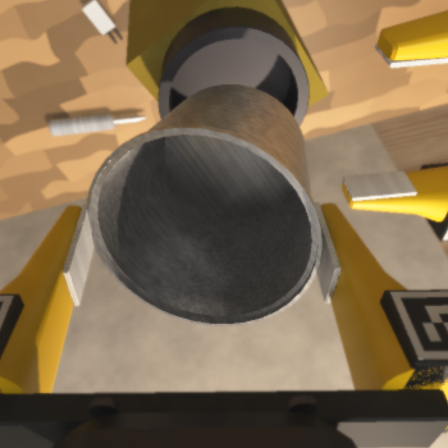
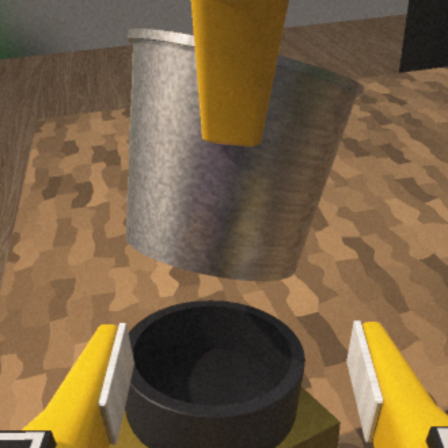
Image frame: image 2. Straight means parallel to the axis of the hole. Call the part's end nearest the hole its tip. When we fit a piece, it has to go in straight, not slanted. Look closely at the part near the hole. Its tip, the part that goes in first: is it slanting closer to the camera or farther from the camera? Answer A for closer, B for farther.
A

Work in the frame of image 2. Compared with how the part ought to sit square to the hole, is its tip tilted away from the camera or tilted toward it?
Toward it

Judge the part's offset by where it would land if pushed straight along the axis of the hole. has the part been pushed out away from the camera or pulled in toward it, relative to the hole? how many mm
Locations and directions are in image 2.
pushed out away from the camera, 2.8 mm

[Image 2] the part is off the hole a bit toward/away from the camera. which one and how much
away, 2.8 mm

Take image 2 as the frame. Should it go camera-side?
Yes.

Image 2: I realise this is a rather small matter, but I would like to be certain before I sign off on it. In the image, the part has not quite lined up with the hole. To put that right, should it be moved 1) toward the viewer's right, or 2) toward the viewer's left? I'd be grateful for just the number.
1

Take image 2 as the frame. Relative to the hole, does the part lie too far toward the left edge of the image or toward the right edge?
It lies too far toward the left edge.

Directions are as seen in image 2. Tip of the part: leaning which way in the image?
Left

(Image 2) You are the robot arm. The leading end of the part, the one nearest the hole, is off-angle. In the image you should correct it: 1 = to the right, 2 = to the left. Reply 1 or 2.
1

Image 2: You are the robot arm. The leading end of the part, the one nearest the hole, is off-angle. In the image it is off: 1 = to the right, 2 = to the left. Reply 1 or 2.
2
